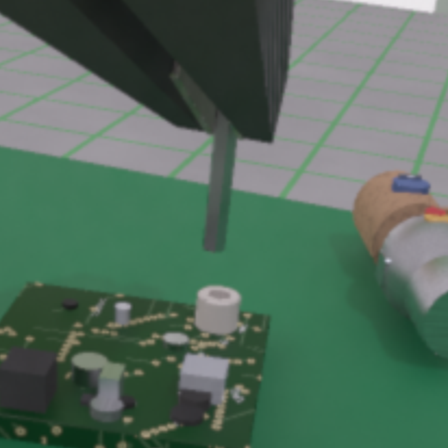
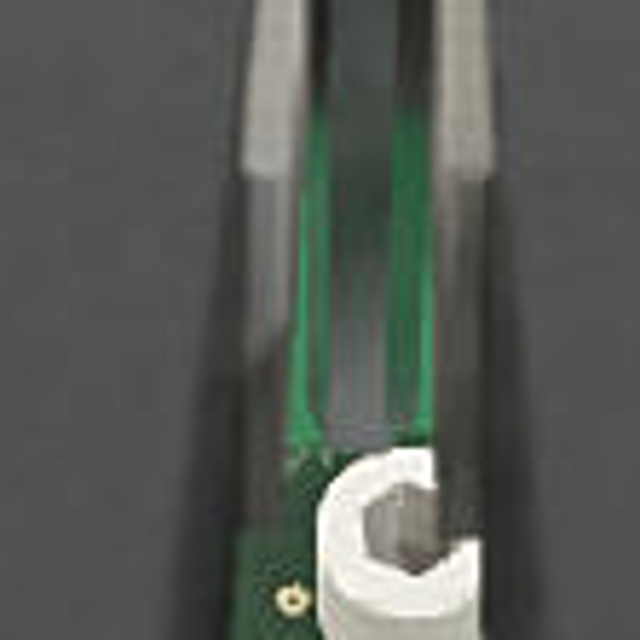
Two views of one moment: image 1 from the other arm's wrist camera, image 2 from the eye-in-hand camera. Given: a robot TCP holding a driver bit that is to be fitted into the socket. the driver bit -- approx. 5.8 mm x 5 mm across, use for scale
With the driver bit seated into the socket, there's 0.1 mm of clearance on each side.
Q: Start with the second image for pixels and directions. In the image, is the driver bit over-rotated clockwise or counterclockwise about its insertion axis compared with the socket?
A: counterclockwise
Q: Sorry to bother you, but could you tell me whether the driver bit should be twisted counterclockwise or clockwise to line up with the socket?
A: Clockwise
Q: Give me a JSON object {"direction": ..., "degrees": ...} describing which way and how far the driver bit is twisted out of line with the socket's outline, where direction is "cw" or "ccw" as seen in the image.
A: {"direction": "ccw", "degrees": 13.3}
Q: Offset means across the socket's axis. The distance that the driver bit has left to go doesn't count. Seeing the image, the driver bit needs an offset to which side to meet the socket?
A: The right
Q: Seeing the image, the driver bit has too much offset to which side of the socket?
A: The left
